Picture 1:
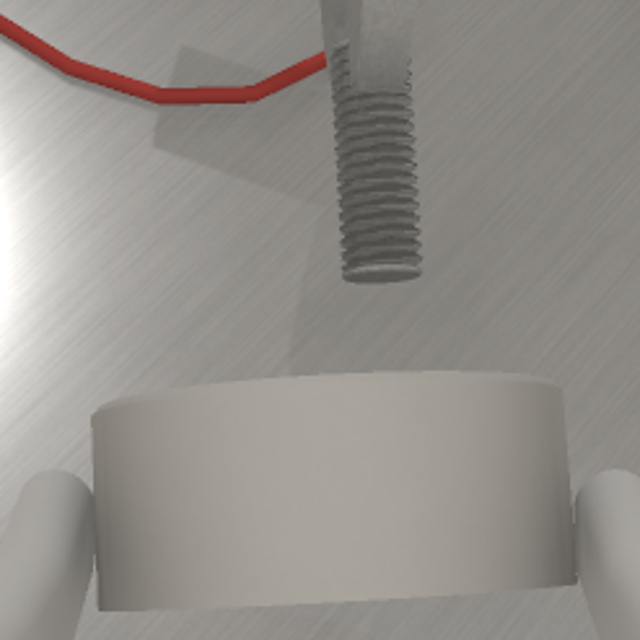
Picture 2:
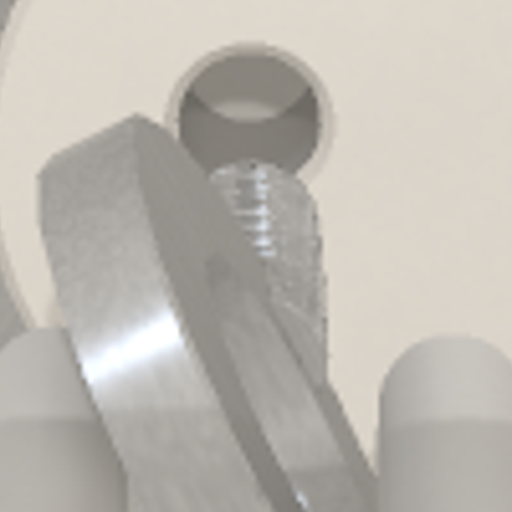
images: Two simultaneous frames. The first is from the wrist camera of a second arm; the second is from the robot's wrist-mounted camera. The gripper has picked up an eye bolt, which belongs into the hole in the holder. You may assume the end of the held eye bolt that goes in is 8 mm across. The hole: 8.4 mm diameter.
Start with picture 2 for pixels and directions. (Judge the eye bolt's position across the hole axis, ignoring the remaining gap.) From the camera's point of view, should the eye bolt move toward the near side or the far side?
Toward the near side.
